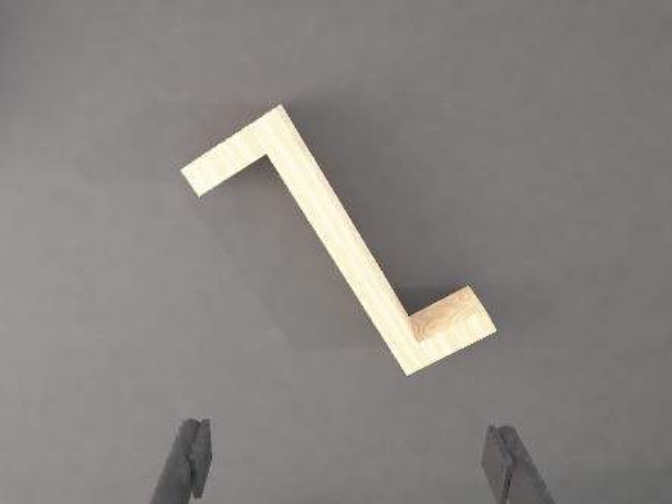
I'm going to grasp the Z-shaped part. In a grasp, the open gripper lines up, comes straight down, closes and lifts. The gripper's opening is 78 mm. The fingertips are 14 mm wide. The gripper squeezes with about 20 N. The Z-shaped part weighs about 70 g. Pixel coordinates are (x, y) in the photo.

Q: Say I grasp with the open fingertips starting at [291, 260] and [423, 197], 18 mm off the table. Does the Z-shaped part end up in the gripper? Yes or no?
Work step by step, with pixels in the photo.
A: Way in: clear.
The fingers overlap it by 15 mm from their tips.
Width at the pads: 14 mm
Once gripped, the pads press on it head-on.
Weight: about 70 g
Center of mass: [346, 245], 6 mm horizontally from the middle of where it's gripped
The pads can hold that.
Answer: Yes
